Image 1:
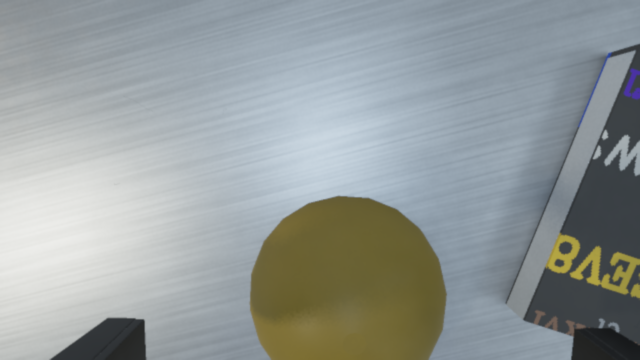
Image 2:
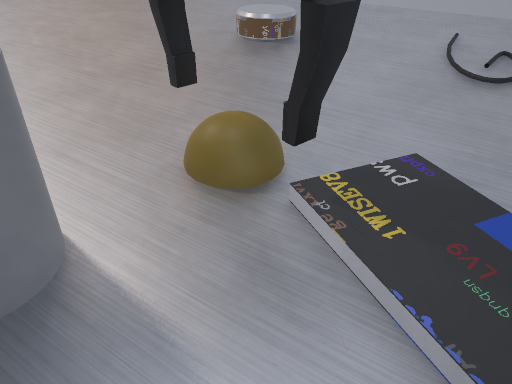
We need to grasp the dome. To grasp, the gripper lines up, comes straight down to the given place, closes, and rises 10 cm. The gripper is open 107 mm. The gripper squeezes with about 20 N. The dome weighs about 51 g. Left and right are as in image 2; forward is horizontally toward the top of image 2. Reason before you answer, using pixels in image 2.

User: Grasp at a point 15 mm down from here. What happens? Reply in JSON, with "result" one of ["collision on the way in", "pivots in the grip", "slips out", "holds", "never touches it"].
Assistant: Open fingertips: (189, 105) and (291, 159)
Their height above the table: 24 mm
Way in: clear.
The fingers overlap it by 10 mm from their tips.
They meet a corner or a slope.
That's too steep for friction to hold.
Answer: {"result": "slips out"}
